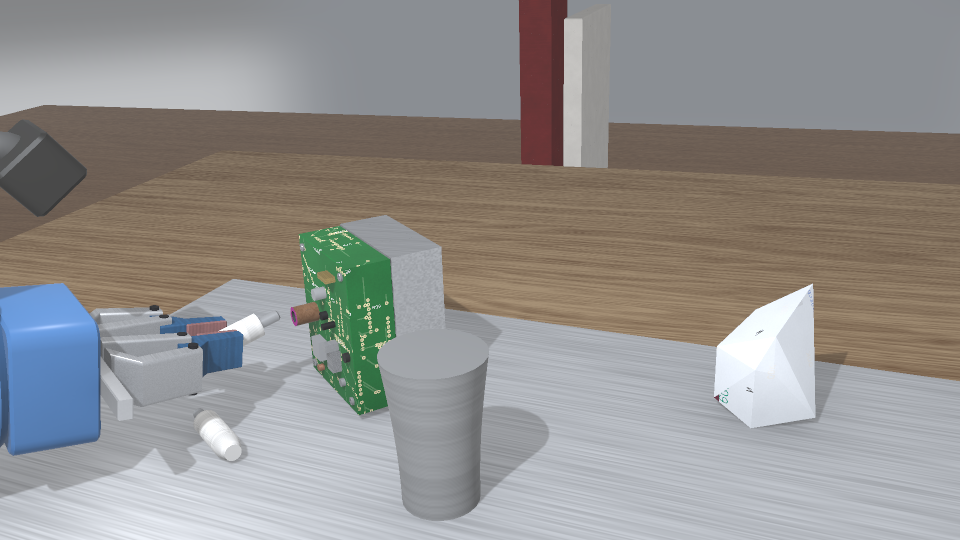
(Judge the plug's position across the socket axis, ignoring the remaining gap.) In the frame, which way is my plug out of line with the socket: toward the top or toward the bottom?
top

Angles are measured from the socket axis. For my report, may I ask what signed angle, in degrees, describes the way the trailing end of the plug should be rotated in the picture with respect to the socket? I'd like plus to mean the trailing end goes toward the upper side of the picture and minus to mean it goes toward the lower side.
+13°
